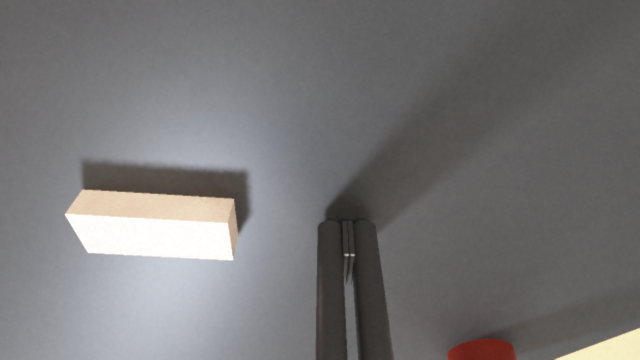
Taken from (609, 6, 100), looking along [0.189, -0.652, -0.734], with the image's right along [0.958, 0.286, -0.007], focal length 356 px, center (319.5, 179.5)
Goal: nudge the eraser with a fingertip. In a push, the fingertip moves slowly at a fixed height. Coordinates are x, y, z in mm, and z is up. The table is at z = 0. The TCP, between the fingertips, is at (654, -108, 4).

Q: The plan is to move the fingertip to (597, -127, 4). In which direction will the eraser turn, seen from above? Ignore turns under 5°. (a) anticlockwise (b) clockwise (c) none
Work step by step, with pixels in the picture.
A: The push goes from (346, 236) to (207, 238).
In the picture, it goes mostly left.
The center of mass is at (160, 225).
The push's line passes below the center of mass.
Pushing left, below the center of mass, turns it clockwise.
Answer: b

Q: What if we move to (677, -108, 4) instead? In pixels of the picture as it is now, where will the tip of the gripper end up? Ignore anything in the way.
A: (395, 246)

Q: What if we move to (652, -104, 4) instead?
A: (345, 229)

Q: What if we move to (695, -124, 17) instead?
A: (421, 297)

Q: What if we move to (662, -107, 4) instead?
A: (364, 238)

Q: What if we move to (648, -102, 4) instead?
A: (338, 225)
